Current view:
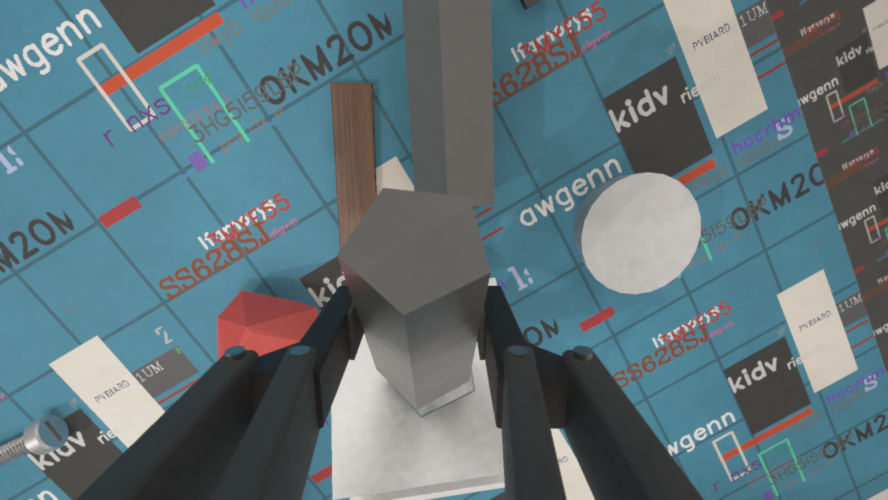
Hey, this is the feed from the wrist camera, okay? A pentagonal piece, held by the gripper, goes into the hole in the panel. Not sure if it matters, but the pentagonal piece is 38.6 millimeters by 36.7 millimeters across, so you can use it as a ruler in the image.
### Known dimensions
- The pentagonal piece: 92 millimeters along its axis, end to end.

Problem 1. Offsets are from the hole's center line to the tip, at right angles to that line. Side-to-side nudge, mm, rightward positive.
2.5 mm
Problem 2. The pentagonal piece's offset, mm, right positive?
-2.5 mm
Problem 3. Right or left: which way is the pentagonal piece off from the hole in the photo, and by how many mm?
Left, 2.5 mm
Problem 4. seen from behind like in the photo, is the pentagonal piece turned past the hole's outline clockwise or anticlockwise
anticlockwise
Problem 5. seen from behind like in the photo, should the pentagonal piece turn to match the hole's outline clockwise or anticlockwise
clockwise
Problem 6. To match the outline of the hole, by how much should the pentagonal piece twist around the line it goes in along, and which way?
Clockwise, 3°.
